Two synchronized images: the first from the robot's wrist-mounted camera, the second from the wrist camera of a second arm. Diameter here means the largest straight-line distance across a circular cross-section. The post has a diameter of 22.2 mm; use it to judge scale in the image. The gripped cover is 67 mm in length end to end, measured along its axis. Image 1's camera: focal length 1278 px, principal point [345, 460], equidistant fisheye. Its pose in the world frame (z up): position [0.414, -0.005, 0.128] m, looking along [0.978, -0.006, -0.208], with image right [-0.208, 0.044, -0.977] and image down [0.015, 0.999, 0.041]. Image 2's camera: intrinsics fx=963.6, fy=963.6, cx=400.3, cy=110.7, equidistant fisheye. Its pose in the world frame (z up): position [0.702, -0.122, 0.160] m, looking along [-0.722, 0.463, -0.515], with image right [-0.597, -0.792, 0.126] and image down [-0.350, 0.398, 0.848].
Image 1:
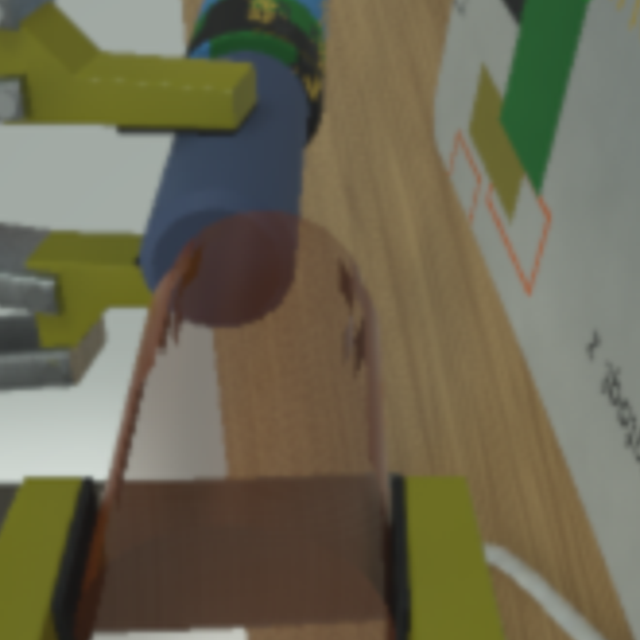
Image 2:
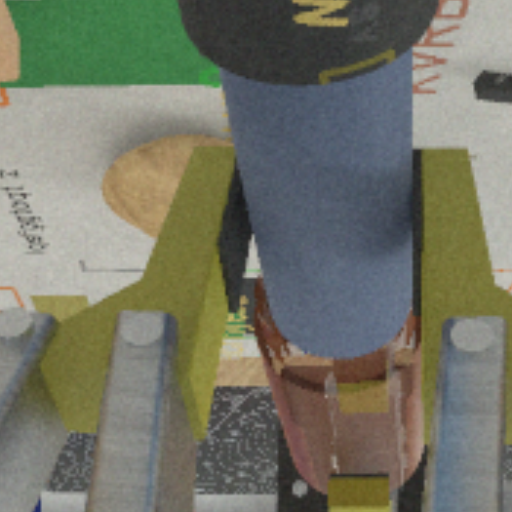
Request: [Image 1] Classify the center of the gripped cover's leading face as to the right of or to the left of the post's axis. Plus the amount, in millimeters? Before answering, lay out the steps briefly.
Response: Leading end at [266, 299], post at [216, 267]
Gap along the axis ≈ 6.4 mm
Pushed straight on, it lands at [268, 276]
Its miss has a component of 52.7 px right
Scale that way ≈ 7.15 px/mm
Offset = 52.7 / 7.15 = 7.4 mm
Answer: Right, 7.4 mm

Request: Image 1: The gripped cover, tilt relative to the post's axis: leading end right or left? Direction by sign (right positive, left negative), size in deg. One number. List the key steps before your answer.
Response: Leading end at [266, 299]
50 mm back along its center line: [244, 537]
If it were straight, that would be at [241, 541]
The difference has a component of 2.6 px right
At about 9.64 px/mm, that's 2.6 / 9.64 = 0.3 mm
Its tail end leans asin(0.3 / 50) = 0° that way
Answer: 0

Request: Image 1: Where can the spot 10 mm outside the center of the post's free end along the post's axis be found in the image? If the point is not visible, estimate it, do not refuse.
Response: [210, 303]

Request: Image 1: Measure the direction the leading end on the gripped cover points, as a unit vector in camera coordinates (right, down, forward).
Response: [-0.01, -0.59, 0.81]

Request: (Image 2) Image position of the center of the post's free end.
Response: [341, 302]

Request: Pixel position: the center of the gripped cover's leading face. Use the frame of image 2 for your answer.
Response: [334, 285]

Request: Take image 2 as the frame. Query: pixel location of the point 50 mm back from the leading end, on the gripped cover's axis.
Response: [352, 408]

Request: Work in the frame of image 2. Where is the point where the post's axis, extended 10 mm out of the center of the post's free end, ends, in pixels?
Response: [344, 333]

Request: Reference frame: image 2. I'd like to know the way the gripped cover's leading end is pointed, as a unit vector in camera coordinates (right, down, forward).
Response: [-0.02, -0.67, -0.74]

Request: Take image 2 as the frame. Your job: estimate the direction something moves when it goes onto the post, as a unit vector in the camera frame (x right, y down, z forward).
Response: [-0.01, -0.67, -0.74]

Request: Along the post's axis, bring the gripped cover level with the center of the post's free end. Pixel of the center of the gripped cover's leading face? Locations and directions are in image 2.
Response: [332, 264]

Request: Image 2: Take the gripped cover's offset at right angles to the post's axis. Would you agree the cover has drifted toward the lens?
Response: No

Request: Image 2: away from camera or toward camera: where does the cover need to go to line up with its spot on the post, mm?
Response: toward camera, 7.3 mm

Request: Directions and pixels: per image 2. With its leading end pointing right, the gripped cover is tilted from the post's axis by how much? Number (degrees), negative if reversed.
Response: -1
